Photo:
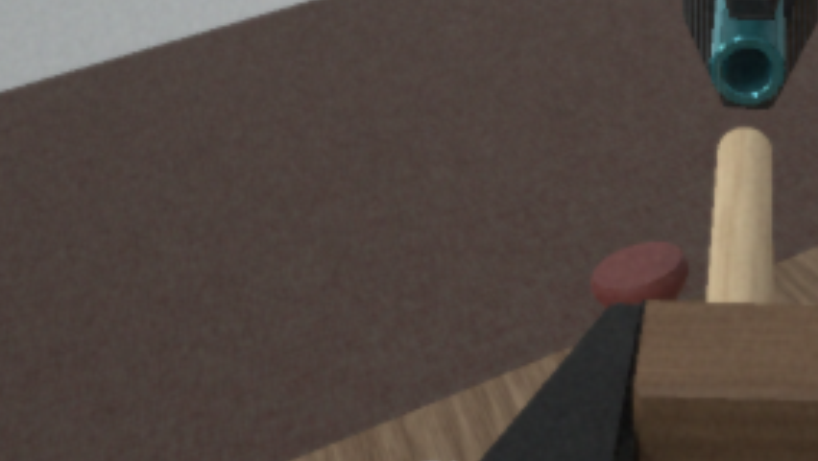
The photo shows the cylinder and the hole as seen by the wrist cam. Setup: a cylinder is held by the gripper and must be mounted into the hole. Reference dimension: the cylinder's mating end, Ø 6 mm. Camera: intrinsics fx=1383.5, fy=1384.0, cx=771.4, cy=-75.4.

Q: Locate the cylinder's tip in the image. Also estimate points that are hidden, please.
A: (745, 148)

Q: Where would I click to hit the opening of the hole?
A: (747, 72)

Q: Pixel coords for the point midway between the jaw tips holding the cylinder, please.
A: (738, 330)

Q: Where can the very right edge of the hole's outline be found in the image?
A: (772, 72)

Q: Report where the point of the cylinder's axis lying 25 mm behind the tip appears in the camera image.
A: (740, 273)

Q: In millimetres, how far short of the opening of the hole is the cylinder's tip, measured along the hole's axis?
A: 20.4 mm

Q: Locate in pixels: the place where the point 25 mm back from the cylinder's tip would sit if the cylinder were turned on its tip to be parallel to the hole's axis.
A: (740, 273)

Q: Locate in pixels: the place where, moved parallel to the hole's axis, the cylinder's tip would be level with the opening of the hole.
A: (747, 71)

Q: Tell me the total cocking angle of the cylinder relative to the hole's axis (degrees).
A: 0
